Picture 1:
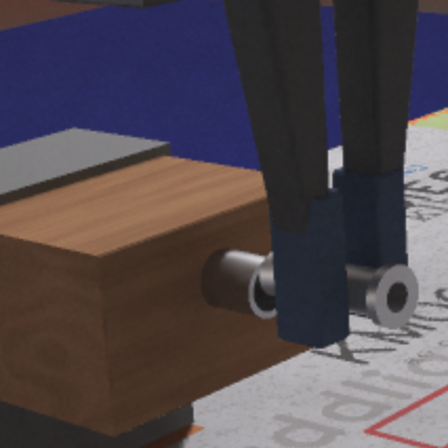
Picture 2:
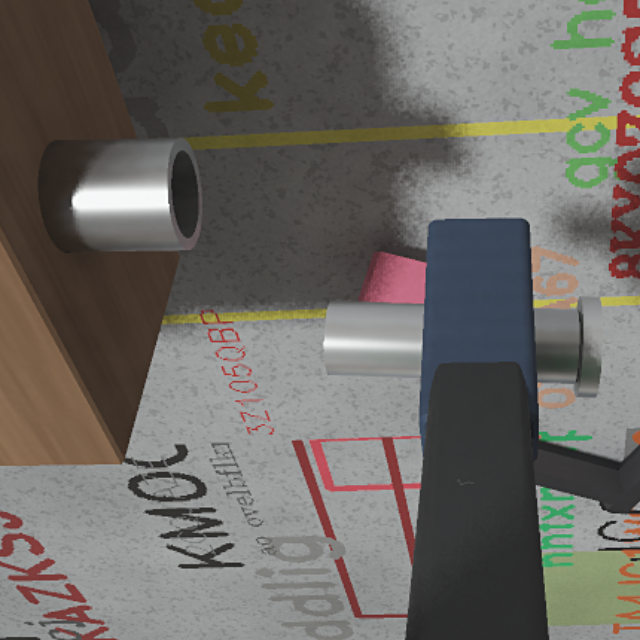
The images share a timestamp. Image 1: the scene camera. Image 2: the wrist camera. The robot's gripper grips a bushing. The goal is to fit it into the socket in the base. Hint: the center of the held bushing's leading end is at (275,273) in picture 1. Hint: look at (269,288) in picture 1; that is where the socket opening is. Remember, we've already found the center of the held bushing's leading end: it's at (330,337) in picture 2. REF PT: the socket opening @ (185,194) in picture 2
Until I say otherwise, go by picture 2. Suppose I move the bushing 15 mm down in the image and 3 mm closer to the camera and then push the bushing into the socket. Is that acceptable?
No. That move goes the wrong way. Swing the bushing's back end 3.0 degrees up in the image, pivoting on its tip. Shift the bushing 15 mm up in the image and 3 mm closer to the camera. Then push it straight in.
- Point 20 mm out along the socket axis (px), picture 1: (350,306)
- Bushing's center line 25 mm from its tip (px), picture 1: (381,294)
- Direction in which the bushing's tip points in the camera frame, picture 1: [-0.69, -0.15, 0.71]
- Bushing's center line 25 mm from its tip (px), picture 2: (563,346)
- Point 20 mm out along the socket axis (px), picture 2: (379,190)
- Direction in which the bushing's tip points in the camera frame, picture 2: [-1.00, -0.04, 0.00]
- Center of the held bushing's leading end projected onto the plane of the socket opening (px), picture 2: (200,339)
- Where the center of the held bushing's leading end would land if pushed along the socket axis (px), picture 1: (219,261)
